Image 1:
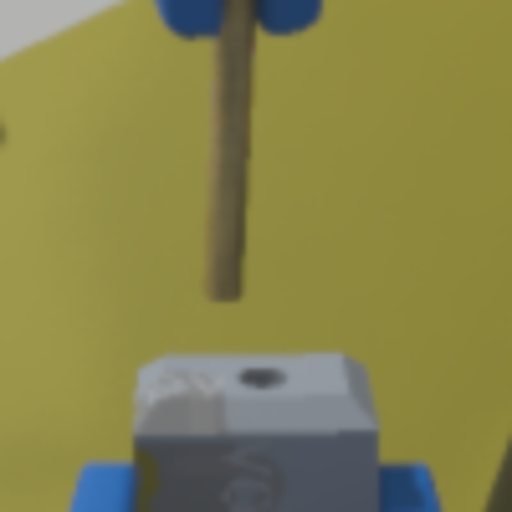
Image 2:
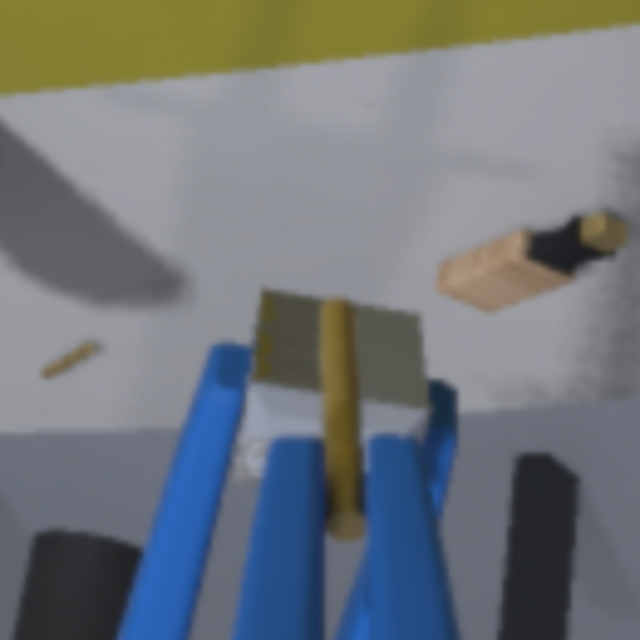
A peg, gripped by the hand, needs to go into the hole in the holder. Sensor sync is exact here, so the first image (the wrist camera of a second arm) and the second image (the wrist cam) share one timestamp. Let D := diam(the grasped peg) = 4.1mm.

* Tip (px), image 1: (222, 293)
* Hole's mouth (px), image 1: (262, 377)
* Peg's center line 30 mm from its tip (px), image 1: (235, 21)
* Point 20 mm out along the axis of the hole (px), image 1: (261, 171)
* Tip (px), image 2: (337, 311)
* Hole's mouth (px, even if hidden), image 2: (336, 461)
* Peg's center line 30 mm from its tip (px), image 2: (344, 476)
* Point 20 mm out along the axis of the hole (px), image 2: (335, 553)
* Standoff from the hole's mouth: 0 mm
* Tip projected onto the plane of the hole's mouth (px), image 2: (337, 309)
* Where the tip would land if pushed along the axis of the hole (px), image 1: (222, 297)
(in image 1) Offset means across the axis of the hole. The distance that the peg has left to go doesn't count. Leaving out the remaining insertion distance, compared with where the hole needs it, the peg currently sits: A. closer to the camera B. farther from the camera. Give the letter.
B
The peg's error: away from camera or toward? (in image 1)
Away from the camera.
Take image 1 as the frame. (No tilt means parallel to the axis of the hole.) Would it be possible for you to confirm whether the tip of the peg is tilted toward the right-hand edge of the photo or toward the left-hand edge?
It is tilted toward the left-hand edge.
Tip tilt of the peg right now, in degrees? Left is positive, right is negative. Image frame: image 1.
+3°
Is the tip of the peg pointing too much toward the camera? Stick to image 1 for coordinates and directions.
No
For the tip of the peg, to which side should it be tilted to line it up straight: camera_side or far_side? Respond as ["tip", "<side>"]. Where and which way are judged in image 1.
["tip", "camera_side"]
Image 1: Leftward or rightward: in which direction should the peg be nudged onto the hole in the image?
Rightward
